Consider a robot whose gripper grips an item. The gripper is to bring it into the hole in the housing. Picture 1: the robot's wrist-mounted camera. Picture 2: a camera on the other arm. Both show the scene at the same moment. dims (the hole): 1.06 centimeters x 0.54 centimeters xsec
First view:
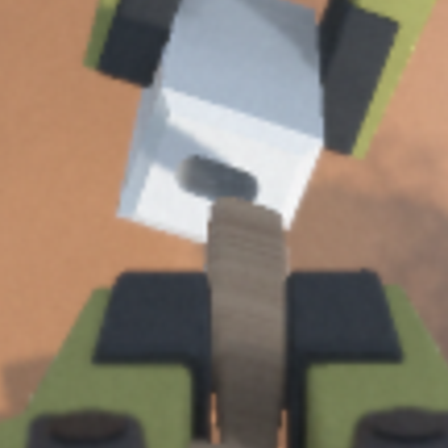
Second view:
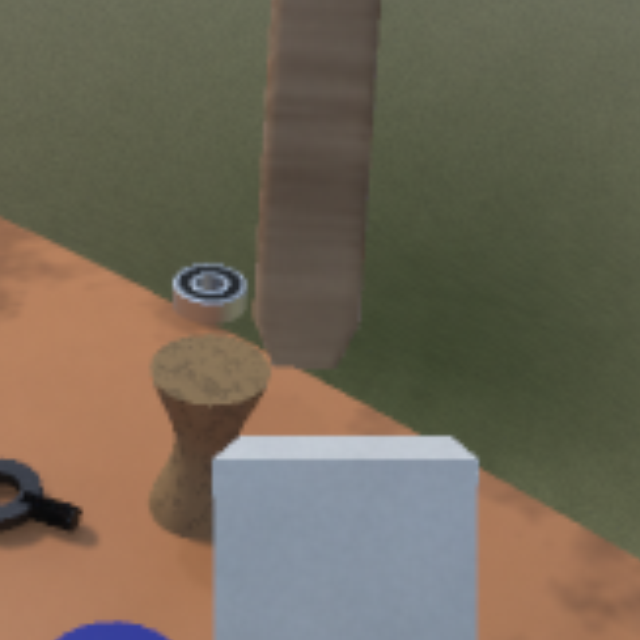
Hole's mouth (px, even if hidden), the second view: (348, 442)
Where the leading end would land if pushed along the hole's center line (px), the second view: (304, 442)

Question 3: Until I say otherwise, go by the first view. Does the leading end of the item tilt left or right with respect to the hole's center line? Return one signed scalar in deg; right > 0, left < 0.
0
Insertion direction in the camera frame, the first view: [0.01, -0.53, 0.85]
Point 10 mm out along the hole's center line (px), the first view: (214, 220)
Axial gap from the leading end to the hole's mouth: 6 mm
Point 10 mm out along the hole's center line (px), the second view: (348, 327)

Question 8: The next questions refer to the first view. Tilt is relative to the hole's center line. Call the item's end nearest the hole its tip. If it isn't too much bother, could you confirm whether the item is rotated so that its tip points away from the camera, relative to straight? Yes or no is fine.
Yes

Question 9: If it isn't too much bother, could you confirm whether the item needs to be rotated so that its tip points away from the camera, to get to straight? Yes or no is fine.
No

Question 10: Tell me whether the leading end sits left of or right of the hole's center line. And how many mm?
4 mm right

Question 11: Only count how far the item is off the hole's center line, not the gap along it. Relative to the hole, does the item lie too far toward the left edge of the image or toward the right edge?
It lies too far toward the right edge.
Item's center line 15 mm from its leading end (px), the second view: (314, 191)
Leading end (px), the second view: (304, 367)
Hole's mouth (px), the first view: (217, 182)
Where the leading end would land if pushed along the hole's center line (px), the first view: (247, 186)

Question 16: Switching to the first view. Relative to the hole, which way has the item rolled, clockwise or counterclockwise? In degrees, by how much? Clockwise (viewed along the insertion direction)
4° counterclockwise
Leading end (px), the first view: (246, 210)
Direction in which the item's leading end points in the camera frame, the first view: [-0.01, -0.32, 0.95]

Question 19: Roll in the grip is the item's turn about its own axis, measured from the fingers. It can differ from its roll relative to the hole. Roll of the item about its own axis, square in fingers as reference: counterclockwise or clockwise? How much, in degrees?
16° clockwise
